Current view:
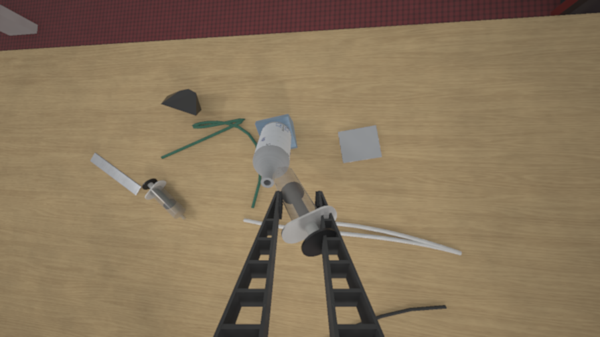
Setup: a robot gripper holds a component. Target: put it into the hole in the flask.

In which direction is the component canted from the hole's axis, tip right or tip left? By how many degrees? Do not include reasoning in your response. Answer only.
Left, 20 degrees

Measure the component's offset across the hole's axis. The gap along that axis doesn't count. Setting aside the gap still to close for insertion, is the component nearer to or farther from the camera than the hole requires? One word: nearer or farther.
nearer

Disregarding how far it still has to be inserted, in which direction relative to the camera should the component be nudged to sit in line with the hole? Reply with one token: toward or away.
away

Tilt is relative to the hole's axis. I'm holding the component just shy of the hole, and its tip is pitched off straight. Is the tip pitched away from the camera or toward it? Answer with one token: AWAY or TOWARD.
AWAY

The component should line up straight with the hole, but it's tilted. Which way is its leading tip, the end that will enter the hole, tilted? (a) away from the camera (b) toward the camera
a

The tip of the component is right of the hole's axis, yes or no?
Yes

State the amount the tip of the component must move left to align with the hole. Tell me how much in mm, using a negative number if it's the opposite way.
+9.6

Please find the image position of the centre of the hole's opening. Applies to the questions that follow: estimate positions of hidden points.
[267, 182]

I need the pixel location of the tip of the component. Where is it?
[279, 169]

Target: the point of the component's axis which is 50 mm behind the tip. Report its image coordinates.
[298, 204]

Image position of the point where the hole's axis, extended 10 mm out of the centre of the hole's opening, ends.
[266, 189]

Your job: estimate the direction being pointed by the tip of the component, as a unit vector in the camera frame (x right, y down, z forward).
[-0.36, -0.53, 0.77]

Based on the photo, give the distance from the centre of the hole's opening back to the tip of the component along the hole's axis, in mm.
9.1 mm

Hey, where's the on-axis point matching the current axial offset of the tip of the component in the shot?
[266, 188]
